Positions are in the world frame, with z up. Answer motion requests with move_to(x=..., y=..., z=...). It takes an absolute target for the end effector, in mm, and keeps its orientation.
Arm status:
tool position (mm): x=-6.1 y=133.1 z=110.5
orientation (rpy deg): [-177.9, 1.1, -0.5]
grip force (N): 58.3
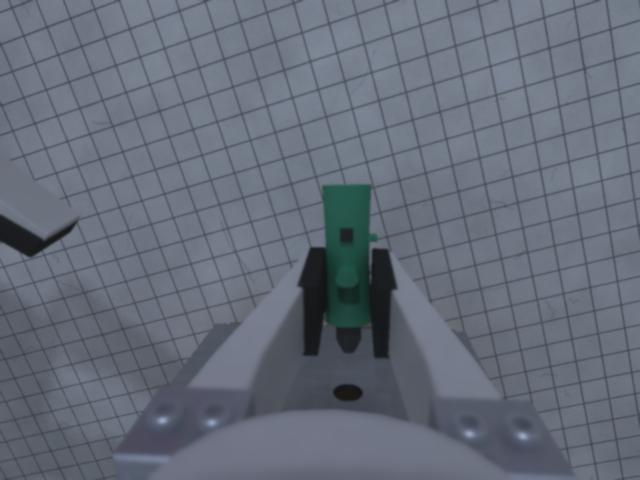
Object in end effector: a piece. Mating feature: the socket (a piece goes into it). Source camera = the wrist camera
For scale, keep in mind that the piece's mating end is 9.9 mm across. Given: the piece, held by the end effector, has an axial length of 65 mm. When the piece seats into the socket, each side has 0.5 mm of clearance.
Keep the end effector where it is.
move_to(x=-6.1, y=133.1, z=110.5)
